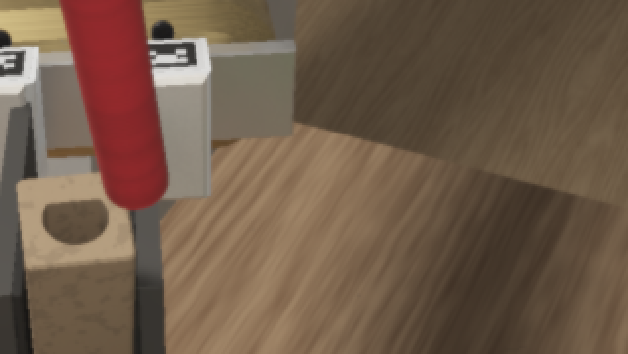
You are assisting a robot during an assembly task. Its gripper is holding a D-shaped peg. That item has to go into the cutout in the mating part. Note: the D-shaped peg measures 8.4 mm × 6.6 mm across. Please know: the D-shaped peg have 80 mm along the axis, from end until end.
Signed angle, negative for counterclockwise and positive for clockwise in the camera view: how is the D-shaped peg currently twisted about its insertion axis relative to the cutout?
5°
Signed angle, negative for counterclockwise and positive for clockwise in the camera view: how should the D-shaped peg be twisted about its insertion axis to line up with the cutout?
-5°
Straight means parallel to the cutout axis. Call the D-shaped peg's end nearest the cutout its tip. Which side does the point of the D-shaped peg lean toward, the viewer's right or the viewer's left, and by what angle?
The viewer's right, 7°
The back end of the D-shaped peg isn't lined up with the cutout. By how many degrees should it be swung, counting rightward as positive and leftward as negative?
+7°
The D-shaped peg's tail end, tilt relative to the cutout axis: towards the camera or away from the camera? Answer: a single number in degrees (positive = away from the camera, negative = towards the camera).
-3
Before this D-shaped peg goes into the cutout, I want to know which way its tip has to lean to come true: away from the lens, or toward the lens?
Toward the lens
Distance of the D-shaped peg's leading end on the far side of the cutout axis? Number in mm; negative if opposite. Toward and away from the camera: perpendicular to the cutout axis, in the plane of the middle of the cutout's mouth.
-6
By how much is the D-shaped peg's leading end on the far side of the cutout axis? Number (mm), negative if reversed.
-6
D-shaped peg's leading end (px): (135, 181)
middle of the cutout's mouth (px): (75, 217)
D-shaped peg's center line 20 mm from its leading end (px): (116, 80)
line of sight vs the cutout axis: 36°
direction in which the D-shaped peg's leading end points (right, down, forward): [0.16, 0.42, 0.89]
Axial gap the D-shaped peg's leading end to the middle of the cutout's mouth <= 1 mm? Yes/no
no
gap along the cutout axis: 16 mm
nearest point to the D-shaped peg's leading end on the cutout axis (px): (72, 142)
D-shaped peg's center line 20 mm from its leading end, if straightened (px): (139, 72)
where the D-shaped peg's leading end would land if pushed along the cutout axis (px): (133, 254)
